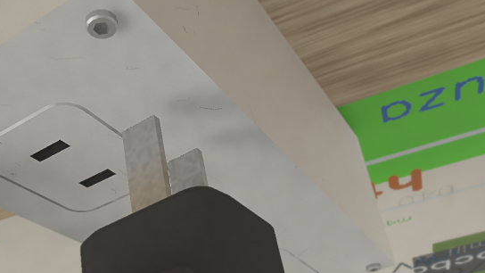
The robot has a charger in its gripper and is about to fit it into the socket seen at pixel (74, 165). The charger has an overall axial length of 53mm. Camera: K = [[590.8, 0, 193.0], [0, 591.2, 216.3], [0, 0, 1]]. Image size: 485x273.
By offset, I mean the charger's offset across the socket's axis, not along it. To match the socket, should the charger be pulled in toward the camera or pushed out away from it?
Pushed out
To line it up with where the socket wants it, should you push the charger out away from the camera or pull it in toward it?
Push out
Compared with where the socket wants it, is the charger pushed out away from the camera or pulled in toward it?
Pulled in
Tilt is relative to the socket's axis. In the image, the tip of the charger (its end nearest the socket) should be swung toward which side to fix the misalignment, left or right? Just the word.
right
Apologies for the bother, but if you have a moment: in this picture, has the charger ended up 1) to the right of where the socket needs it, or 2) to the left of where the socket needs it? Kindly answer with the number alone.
1
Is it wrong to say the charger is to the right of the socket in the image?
No
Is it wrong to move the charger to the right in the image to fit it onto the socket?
Yes
